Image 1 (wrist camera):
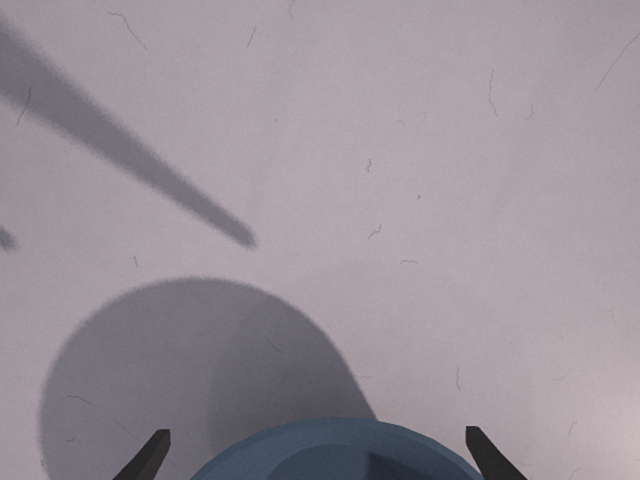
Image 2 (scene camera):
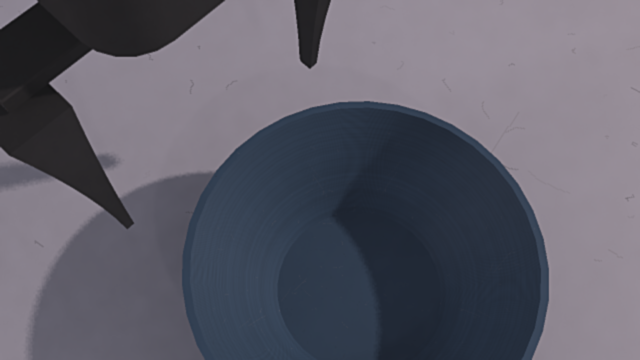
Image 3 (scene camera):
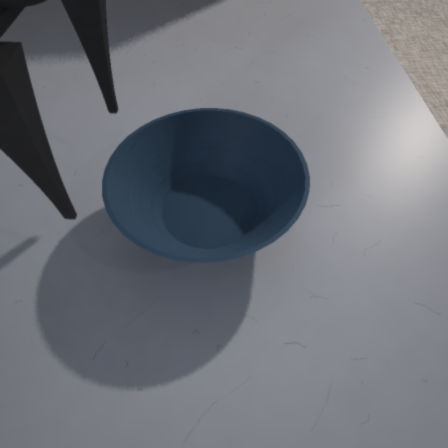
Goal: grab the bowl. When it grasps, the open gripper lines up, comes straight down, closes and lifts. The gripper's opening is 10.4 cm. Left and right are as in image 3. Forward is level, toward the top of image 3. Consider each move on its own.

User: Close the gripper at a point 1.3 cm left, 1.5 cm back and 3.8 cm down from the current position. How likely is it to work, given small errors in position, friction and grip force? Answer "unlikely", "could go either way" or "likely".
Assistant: unlikely

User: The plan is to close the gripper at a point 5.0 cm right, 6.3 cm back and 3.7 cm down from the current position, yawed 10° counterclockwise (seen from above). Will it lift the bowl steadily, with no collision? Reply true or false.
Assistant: false

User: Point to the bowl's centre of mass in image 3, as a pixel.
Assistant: (207, 197)
